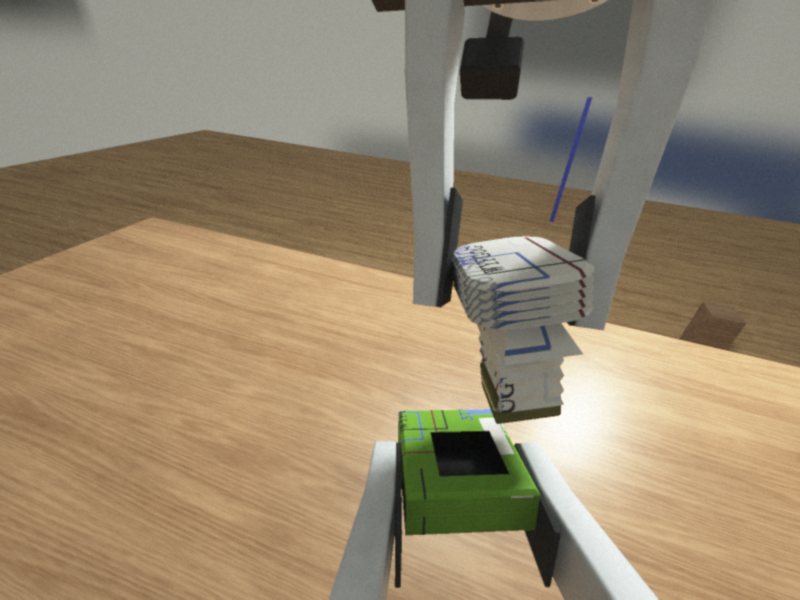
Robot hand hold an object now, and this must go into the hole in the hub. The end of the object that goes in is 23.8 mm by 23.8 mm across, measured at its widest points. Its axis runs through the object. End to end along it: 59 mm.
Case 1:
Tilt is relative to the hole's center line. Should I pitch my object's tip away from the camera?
No.

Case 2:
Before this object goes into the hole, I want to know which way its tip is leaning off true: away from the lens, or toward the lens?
Away from the lens

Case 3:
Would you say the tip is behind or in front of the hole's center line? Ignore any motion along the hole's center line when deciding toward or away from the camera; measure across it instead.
Behind

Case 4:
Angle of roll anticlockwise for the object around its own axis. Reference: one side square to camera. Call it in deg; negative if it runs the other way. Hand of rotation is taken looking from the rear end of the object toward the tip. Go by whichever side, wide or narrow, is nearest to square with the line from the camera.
15

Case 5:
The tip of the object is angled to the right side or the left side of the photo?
It is angled to the right side.

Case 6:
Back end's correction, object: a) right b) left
a

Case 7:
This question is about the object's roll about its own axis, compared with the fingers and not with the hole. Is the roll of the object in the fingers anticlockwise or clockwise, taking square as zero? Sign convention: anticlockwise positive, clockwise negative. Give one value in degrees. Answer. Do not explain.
17

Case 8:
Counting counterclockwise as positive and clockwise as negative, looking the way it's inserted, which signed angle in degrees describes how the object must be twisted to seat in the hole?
3°

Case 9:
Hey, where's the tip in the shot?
(518, 401)

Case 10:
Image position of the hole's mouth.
(466, 451)

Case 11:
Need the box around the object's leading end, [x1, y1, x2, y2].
[483, 381, 558, 424]

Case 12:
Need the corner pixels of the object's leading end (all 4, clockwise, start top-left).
(483, 389), (537, 381), (558, 416), (496, 424)

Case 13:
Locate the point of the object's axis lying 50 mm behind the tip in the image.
(512, 281)

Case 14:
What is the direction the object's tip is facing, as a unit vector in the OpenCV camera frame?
[0.15, 0.93, 0.35]

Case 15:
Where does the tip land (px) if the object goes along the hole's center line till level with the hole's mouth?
(514, 435)

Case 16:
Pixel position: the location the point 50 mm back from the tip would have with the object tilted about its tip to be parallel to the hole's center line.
(533, 277)

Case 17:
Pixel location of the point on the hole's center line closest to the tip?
(469, 415)

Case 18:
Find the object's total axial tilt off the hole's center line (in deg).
11°
